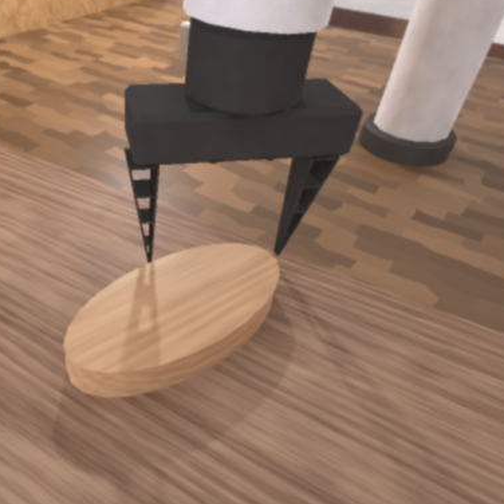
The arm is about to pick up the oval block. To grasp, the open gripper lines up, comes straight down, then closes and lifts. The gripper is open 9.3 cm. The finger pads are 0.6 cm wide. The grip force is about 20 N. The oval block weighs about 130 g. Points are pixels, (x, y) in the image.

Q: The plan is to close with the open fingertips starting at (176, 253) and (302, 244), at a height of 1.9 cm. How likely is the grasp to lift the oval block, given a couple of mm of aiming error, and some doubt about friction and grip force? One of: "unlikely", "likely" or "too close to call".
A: unlikely
